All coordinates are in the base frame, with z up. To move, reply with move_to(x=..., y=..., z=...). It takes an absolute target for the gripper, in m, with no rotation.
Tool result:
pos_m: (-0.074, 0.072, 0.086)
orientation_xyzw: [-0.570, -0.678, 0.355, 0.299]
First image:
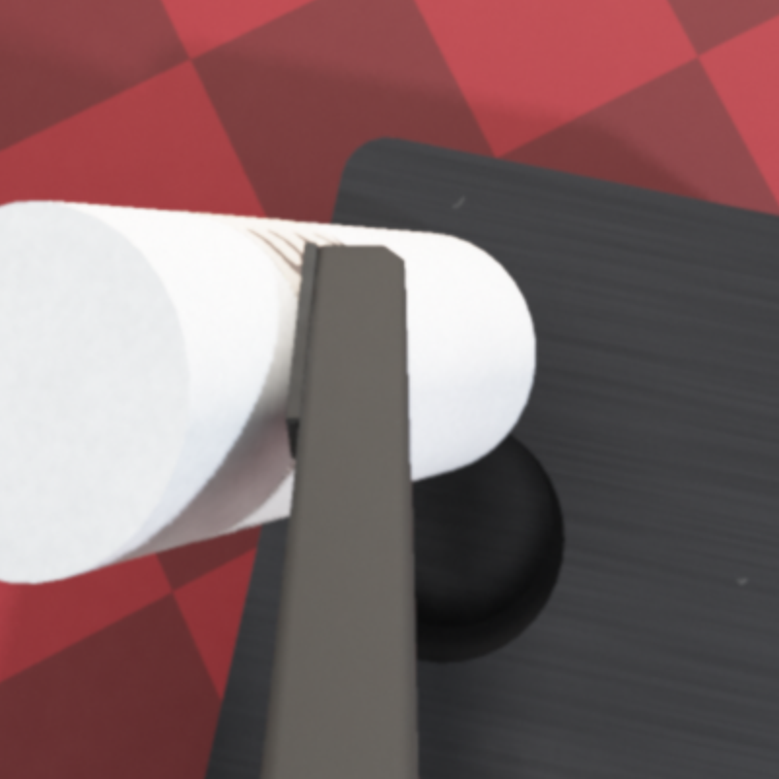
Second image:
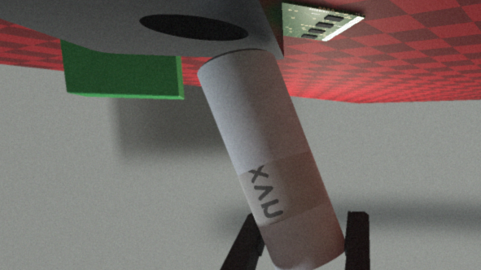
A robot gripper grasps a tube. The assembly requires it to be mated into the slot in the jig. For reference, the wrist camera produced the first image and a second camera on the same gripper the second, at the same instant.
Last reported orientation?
[-0.570, -0.678, 0.355, 0.299]
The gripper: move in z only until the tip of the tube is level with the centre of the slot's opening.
move_to(x=-0.074, y=0.072, z=0.081)
